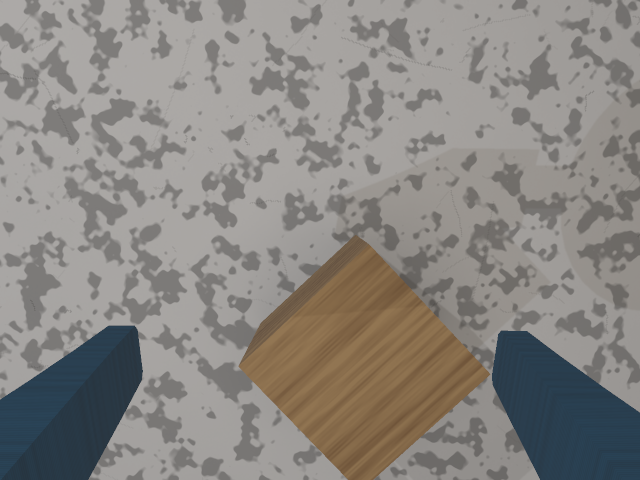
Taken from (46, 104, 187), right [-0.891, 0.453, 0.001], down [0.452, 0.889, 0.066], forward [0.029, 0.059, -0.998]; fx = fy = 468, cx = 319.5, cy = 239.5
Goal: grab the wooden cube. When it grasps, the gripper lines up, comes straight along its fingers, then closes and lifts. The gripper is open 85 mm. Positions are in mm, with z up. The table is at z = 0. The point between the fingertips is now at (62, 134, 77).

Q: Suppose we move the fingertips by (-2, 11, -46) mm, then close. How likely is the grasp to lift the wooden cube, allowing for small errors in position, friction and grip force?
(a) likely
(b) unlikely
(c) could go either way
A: c

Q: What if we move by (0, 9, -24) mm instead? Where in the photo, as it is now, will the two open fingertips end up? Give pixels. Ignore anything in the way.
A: (185, 353) and (477, 356)

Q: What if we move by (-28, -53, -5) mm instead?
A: (143, 100) and (494, 105)

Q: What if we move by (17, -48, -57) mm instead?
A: (95, 207) and (333, 210)

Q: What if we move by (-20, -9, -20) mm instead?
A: (215, 269) and (520, 273)

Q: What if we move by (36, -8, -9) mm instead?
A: (16, 375) and (343, 379)

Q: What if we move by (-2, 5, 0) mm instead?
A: (155, 365) and (509, 370)

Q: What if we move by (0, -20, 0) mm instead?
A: (100, 276) and (458, 281)

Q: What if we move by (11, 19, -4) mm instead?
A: (142, 432) and (482, 436)
